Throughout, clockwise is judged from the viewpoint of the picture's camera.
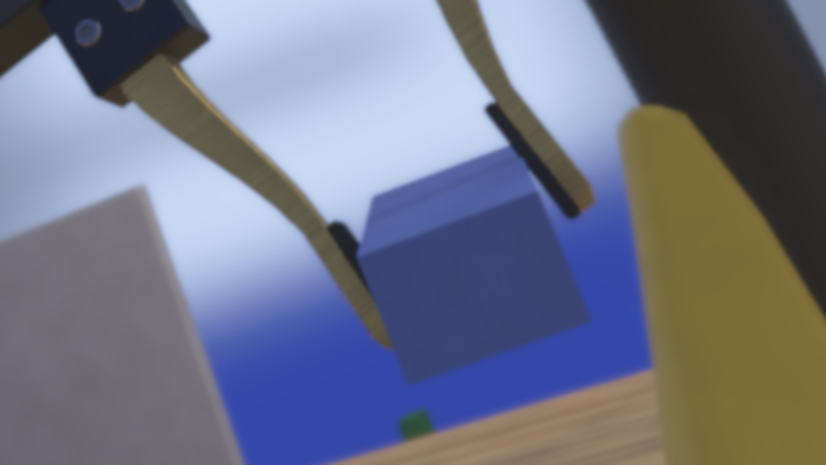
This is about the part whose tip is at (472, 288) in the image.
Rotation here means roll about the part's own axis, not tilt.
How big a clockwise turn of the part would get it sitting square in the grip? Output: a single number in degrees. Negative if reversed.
-16
